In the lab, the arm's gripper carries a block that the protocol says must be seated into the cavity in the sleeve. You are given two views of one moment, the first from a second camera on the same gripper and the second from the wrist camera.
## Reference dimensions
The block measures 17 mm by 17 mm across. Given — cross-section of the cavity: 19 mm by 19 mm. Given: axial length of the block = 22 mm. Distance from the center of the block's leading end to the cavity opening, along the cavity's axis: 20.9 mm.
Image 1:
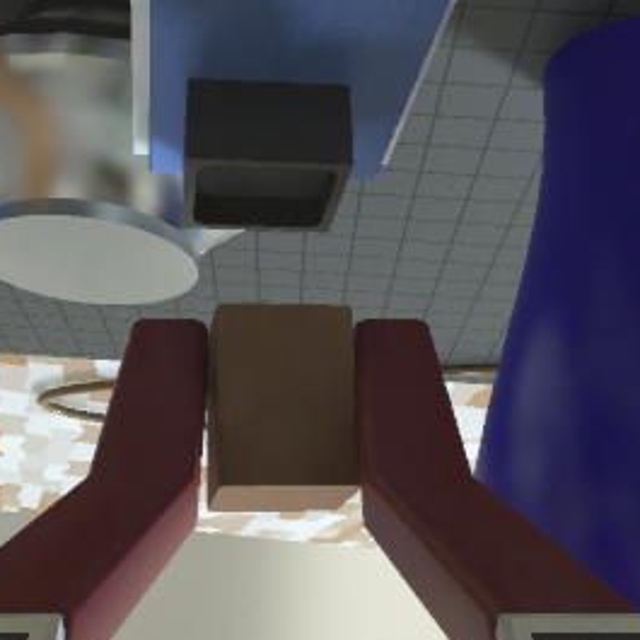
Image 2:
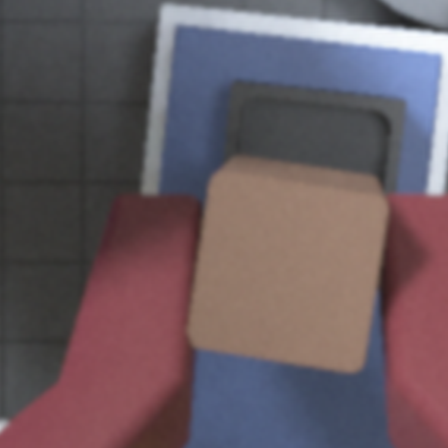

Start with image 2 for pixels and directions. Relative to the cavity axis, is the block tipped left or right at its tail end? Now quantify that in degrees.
left, 1 degree

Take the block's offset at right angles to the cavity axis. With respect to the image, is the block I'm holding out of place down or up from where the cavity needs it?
down

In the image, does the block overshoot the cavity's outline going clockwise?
Yes.

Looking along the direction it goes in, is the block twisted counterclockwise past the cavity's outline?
No.

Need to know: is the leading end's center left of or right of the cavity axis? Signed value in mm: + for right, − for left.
-1.7

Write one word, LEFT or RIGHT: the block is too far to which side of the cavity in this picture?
LEFT

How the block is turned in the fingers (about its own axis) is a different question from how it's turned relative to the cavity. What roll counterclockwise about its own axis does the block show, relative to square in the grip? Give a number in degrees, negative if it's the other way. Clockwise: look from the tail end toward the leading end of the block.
-9

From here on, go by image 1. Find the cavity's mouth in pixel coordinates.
(262, 198)

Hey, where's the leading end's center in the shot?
(276, 326)

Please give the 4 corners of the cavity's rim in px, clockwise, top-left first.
(197, 164), (340, 170), (319, 228), (192, 224)

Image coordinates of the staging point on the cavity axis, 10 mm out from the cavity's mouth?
(263, 263)

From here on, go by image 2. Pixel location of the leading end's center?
(294, 241)

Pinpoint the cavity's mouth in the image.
(309, 178)

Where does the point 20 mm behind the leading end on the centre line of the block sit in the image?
(288, 268)

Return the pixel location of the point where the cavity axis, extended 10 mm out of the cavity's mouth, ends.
(309, 185)

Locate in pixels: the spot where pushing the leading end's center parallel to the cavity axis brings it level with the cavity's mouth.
(296, 218)

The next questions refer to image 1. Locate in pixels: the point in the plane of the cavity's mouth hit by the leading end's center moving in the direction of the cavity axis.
(274, 181)

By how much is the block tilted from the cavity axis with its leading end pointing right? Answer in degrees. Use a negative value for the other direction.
-1

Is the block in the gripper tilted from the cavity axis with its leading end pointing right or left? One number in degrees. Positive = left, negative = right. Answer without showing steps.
1
